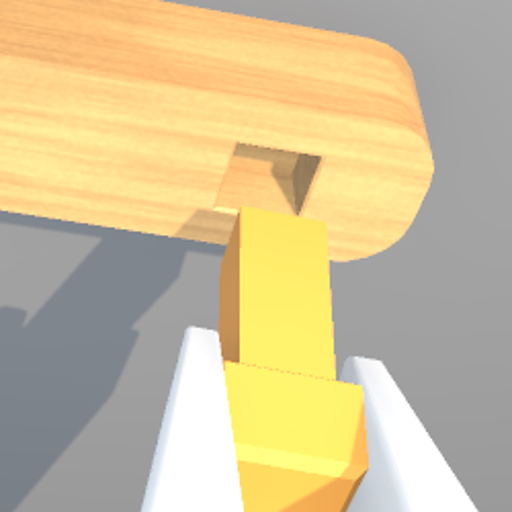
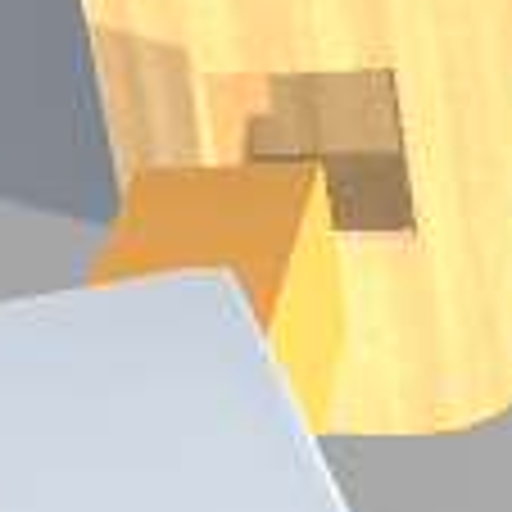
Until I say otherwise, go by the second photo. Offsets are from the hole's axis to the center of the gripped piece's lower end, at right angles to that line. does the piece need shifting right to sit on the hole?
yes
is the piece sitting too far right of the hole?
no
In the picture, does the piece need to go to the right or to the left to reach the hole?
It needs to go to the right.
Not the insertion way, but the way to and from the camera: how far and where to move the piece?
1.3 mm closer to the camera
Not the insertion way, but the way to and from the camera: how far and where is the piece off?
1.3 mm too far from the camera
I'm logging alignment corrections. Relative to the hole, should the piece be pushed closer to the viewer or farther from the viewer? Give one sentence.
It should be pushed closer to the viewer.
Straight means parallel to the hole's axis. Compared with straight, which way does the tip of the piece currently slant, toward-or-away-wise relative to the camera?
Away from the camera
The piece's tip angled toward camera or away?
away
